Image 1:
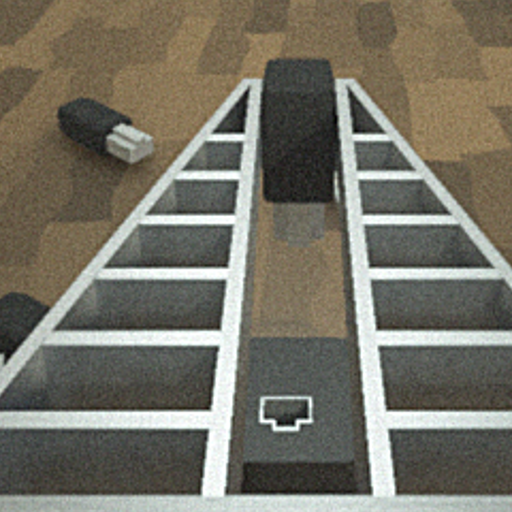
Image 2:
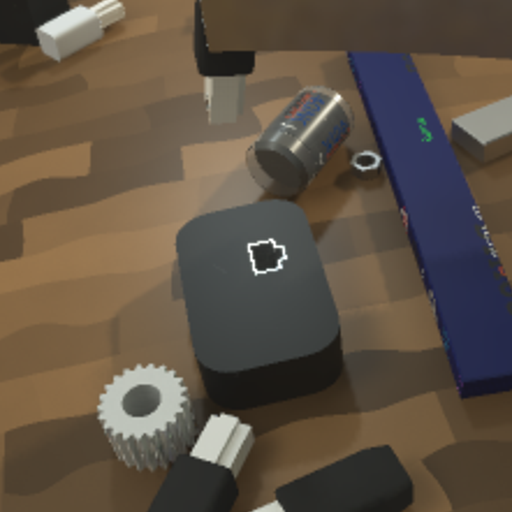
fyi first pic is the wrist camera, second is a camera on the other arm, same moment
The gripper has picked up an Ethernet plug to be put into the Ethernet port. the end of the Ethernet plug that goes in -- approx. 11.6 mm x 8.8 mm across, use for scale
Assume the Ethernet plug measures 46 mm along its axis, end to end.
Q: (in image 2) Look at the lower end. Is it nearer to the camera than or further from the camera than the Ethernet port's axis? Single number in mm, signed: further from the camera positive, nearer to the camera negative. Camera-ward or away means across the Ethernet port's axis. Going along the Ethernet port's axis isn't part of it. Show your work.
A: Image 2: lower end at (220, 111), Ethernet port at (264, 256)
Image 1: lower end at (299, 229), Ethernet port at (286, 409)
Let g be the gap along the axis, d the offset away from image 2's camera, and s the offset to the right in image 2
s ≈ -4.9 mm
In image 2 it looks 39.0 mm out along the axis: 0.72 g + 0.69 d + 0.01 s = 39.0
In image 1 it looks 3.3 mm across the axis (right is positive): 1.0 d - 0.07 s = 3.3
Solving: g = 51.4 mm, d = 3.0 mm
=> 3.0
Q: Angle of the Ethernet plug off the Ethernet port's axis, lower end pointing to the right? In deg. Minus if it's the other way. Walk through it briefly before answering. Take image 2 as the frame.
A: Lower end at (220, 111)
10 mm back along its center line: (222, 78)
If it were straight, that would be at (214, 79)
The difference has a component of 7.6 px to the right
At about 4.07 px/mm, that's 7.6 / 4.07 = 1.9 mm
Its tail end leans asin(1.9 / 10) = 11° that way, so its lower end points to the left
=> -11
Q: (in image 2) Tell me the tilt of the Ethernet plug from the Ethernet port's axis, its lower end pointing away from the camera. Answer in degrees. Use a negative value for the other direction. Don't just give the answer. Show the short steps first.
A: If it were straight, the Ethernet plug would be seen about 56° from end-on
It's seen about 57° from end-on
Its tail end leans 57 - 56 = 1° further from the camera, so its lower end points nearer to the camera
=> -1
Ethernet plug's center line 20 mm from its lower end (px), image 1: (298, 166)
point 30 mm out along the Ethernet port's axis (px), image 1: (285, 315)
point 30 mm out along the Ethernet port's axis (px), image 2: (251, 177)
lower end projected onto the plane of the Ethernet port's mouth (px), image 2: (246, 252)
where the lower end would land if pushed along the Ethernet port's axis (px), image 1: (299, 394)
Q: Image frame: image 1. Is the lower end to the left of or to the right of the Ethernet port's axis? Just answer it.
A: right
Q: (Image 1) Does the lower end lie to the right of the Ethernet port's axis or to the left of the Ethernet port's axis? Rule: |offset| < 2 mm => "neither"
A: right
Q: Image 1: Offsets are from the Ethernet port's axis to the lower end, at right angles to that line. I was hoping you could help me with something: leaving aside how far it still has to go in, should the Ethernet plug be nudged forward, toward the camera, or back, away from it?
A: forward
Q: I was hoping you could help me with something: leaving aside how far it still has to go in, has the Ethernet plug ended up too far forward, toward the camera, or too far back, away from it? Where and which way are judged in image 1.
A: back
